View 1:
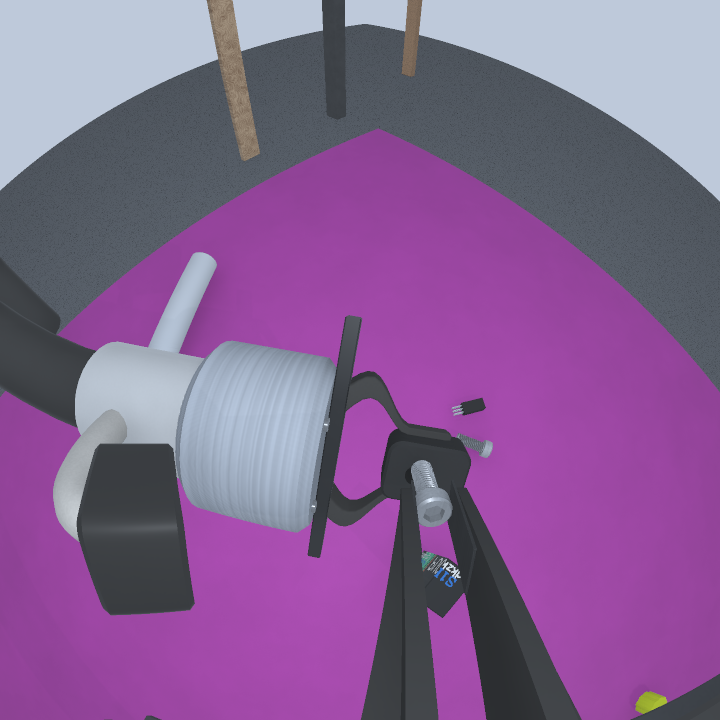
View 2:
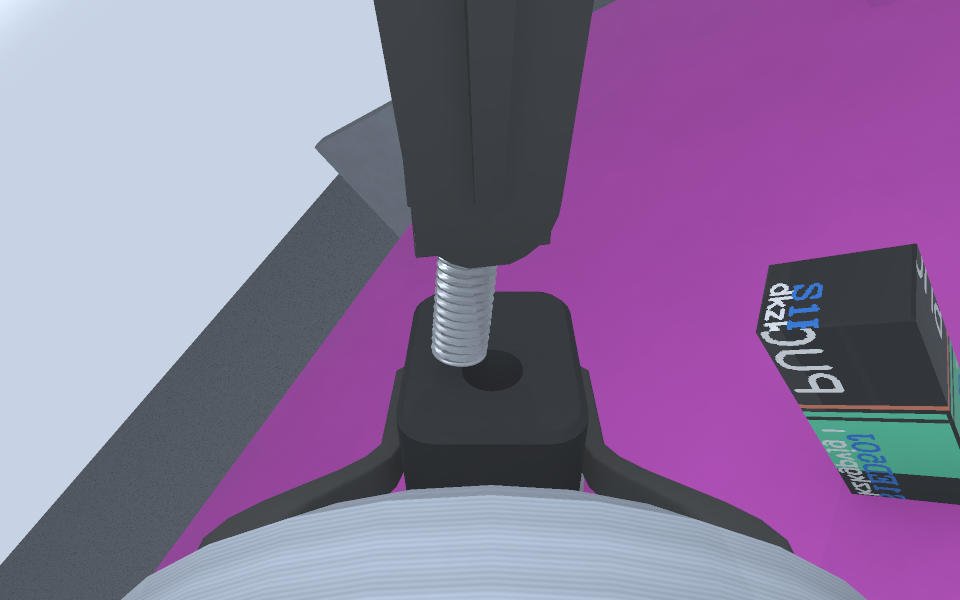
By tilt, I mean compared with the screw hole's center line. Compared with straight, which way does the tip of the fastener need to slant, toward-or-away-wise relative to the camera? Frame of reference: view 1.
Away from the camera
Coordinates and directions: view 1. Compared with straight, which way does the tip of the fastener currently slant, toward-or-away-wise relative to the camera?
Toward the camera
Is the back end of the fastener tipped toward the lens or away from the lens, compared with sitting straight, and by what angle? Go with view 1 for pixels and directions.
Away from the lens, 8°
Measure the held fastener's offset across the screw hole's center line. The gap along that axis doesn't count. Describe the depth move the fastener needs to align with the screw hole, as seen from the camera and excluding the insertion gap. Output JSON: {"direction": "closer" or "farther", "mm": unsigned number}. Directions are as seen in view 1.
{"direction": "farther", "mm": 4}
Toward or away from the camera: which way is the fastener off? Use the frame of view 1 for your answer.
Toward the camera
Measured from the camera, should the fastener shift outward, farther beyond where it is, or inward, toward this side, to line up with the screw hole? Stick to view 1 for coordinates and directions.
Outward
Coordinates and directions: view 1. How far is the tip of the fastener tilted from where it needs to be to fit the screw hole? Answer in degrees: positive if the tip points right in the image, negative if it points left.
-3°
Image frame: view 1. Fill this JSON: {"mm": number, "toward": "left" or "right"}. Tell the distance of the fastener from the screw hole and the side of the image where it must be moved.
{"mm": 2, "toward": "left"}
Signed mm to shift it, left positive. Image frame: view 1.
2 mm
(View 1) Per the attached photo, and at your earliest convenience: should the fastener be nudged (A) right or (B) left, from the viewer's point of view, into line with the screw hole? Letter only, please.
B
